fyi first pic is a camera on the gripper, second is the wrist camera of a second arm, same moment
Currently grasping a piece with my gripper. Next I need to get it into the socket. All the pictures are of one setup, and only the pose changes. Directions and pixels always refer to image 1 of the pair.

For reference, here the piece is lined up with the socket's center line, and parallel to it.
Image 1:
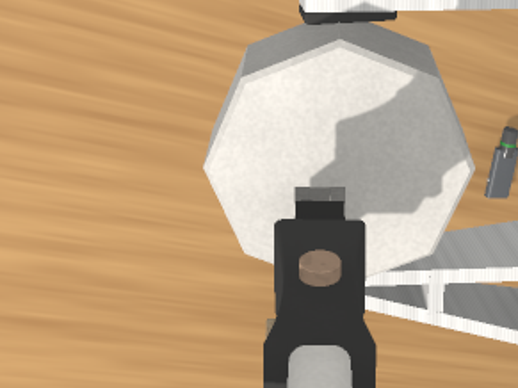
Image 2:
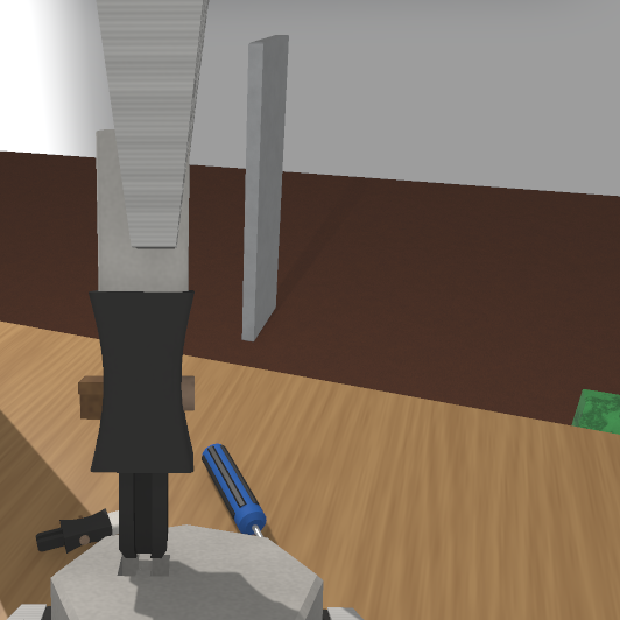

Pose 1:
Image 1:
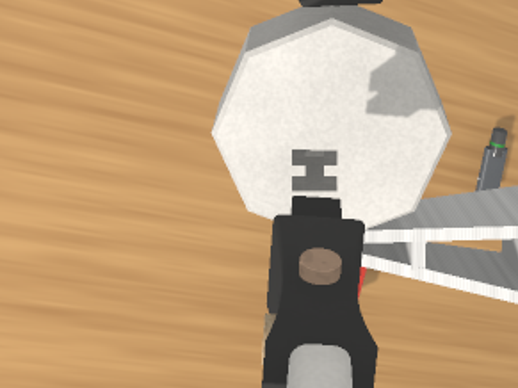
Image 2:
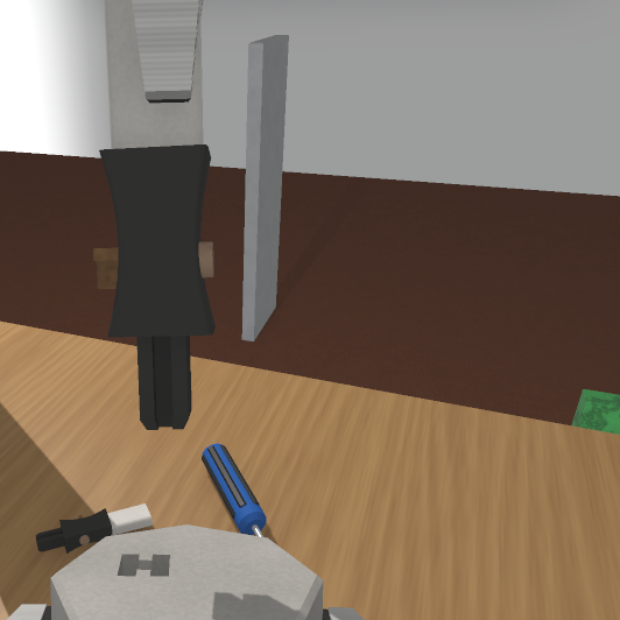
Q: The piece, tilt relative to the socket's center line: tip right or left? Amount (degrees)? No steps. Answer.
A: 1 degree left

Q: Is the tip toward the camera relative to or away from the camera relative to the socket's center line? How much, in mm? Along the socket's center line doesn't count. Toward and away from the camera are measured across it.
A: 3.6 mm toward

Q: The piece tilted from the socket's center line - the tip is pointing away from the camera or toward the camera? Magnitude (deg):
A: 2 degrees toward
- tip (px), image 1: (314, 213)
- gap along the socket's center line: 23.0 mm

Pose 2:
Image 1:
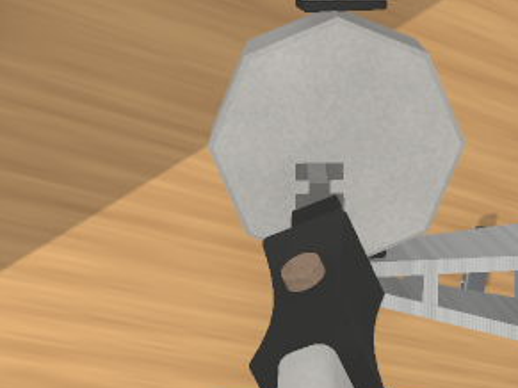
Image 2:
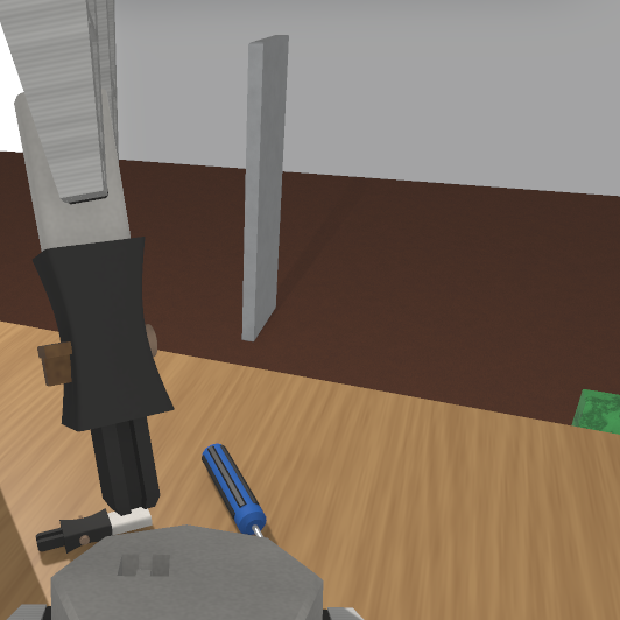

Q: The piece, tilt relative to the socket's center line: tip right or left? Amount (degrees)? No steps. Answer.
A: 4 degrees right

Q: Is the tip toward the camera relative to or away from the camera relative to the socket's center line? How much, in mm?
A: 1.9 mm away

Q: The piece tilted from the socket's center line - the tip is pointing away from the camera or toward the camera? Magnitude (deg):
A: 9 degrees toward
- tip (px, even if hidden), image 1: (323, 217)
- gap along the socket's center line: 9.6 mm

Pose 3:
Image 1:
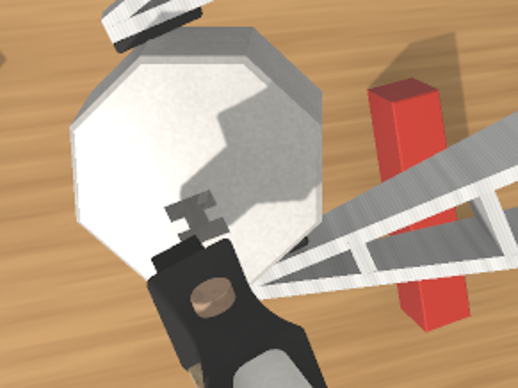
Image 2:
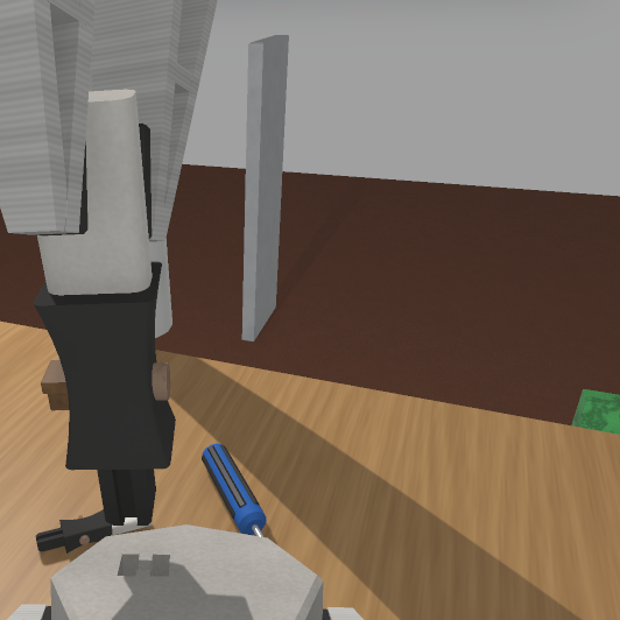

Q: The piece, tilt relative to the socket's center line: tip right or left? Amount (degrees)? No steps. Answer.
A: 21 degrees left

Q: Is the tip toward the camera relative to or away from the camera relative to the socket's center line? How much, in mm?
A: 3.6 mm away

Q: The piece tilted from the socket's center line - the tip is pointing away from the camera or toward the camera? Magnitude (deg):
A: 12 degrees away
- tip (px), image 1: (178, 262)
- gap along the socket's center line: 7.5 mm
